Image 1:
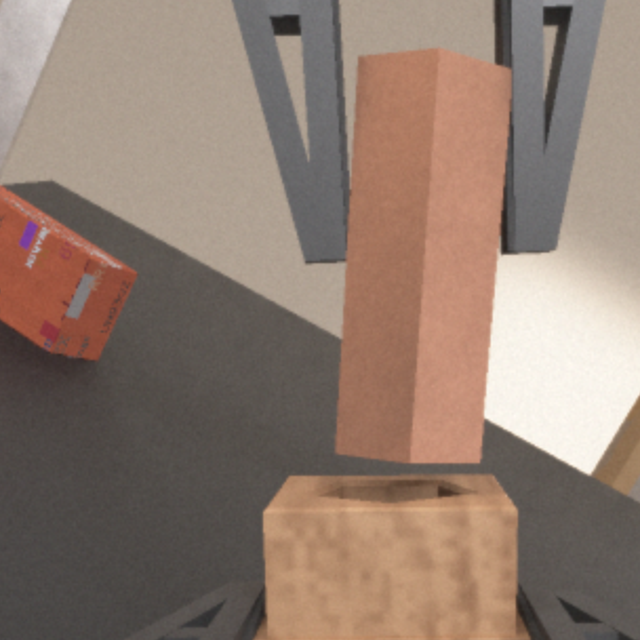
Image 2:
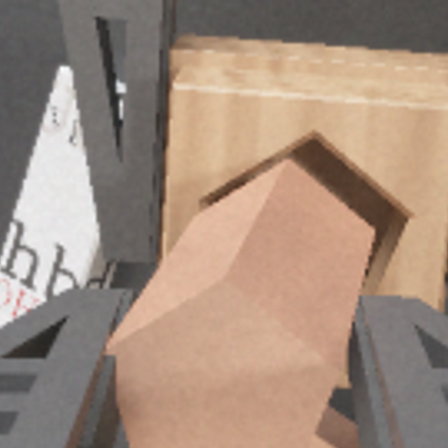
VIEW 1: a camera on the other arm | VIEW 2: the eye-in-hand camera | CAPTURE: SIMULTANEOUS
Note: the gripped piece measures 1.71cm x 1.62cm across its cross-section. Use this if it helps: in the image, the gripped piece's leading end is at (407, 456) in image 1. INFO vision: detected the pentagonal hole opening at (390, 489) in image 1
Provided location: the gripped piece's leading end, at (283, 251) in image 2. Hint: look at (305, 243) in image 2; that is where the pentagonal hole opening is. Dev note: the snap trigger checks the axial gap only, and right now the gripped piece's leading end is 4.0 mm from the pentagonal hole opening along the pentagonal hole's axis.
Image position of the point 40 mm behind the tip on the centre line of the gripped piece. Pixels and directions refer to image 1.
(432, 99)
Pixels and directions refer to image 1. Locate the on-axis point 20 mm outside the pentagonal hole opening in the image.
(388, 318)
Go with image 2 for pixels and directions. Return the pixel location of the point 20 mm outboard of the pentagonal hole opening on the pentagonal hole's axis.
(301, 296)
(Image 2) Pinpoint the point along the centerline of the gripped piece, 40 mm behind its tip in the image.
(224, 385)
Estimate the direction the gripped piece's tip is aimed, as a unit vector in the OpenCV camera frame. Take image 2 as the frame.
[0.13, -0.31, 0.94]
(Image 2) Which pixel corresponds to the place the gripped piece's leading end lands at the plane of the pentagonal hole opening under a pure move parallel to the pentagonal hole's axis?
(284, 242)
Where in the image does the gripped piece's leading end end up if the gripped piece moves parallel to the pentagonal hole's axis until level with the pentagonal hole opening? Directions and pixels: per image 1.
(407, 489)
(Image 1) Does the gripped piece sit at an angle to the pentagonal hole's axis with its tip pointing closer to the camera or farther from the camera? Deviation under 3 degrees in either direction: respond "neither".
neither
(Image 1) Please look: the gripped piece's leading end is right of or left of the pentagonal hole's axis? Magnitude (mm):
Right, 2.0 mm
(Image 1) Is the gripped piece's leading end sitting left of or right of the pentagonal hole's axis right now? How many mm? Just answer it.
Right, 2.0 mm
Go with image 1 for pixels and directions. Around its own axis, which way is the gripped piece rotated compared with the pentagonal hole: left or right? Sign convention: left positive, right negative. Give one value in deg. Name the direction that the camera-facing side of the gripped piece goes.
-1
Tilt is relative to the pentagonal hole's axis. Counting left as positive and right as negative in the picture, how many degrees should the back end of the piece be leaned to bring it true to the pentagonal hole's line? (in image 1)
5°
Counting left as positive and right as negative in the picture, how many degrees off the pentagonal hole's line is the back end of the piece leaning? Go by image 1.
-5°
